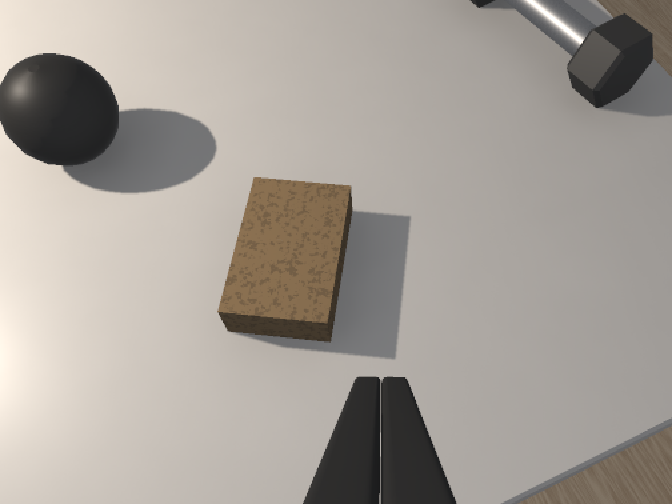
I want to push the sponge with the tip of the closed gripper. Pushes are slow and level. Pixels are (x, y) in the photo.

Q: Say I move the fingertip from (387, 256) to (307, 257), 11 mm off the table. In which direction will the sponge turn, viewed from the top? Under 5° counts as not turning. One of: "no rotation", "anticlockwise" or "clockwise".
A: no rotation
